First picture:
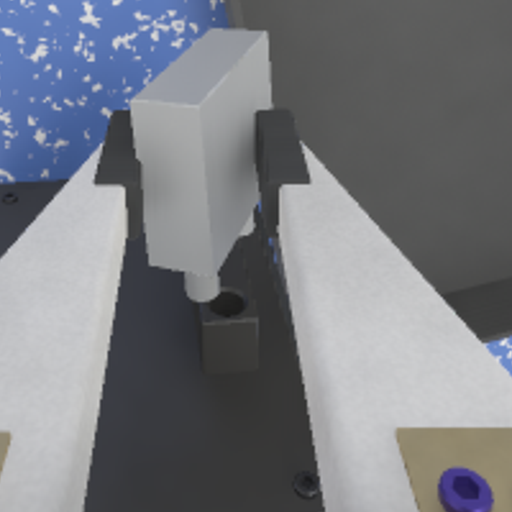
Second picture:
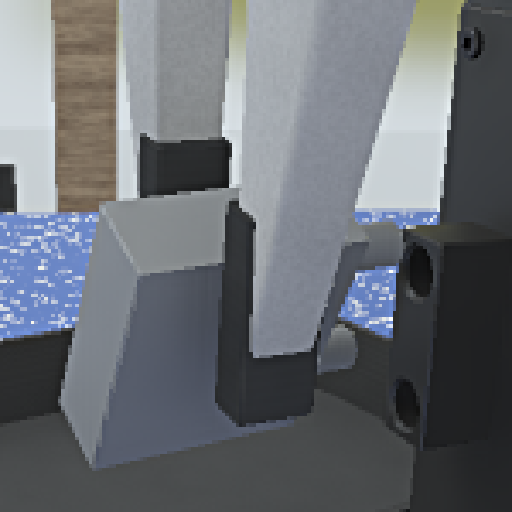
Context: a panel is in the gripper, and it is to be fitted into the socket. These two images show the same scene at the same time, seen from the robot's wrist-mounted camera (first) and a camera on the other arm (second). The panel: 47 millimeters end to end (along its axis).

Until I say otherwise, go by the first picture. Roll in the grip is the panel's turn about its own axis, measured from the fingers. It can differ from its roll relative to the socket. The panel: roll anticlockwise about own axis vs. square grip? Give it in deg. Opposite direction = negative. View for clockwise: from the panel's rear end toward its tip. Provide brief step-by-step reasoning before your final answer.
Across its tip, its midline runs from [208, 256] to [236, 261]
Square in the fingers, that would run from [207, 260] to [237, 258]
So it's rolled about 22° clockwise
=> -22

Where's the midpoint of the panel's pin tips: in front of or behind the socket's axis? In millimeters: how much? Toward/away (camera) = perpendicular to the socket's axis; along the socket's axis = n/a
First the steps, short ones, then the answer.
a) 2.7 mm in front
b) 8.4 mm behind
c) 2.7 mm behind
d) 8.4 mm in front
The first picture: tip at [222, 259], socket at [220, 267]
The second picture: tip at [369, 296], socket at [410, 340]
Let g be the gap along the axis, d the offset away from the first picture's camera, and s the offset to the right in the first picture
s ≈ 0.6 mm
In the first picture it looks 1.7 mm out along the axis: 0.78 g + 0.62 d = 1.7
In the second picture it looks -7.6 mm across the axis (down is positive): 0.87 d - 0.5 s = -7.6
Solving: g = 8.8 mm, d = -8.4 mm
=> d

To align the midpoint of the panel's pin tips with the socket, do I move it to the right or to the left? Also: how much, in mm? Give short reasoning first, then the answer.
Tip at [222, 259], socket at [220, 267]
Gap along the axis ≈ 8.8 mm
Pushed straight in, it lands at [222, 292]
Its miss has a component of 2.4 px to the right
Scale that way ≈ 4.36 px/mm
Offset = 2.4 / 4.36 = 0.6 mm
=> 0.6 mm left

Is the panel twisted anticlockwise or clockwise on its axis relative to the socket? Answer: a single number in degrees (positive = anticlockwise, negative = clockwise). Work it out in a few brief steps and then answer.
Across its tip, its midline runs from [208, 256] to [236, 261]
Matched to the socket, that would run from [207, 261] to [237, 257]
So it's rolled about 28° clockwise
=> -28

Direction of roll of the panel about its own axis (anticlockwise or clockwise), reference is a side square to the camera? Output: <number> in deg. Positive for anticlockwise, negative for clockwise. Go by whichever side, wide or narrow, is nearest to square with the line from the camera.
-24

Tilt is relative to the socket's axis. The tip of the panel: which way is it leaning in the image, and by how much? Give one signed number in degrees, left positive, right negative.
-5°

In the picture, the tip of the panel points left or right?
right

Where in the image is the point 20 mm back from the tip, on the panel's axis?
[215, 179]

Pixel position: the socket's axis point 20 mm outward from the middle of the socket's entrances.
[220, 193]

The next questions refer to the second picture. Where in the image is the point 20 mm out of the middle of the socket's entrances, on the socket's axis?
[302, 353]

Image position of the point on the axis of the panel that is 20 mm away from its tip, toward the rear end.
[260, 316]

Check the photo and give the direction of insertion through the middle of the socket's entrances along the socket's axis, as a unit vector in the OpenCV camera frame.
[0.89, -0.14, 0.43]

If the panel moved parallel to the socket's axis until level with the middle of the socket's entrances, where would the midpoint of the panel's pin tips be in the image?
[417, 291]
